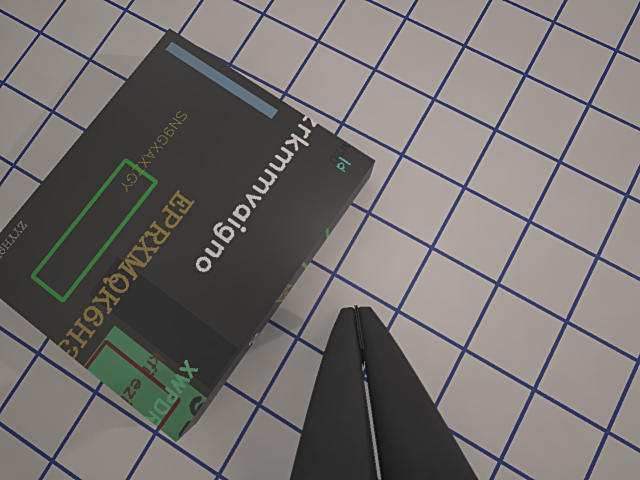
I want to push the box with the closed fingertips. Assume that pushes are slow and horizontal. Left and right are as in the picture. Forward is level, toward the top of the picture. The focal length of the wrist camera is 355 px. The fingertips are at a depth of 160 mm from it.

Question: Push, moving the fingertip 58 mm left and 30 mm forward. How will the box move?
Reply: It slides along with almost no turn.
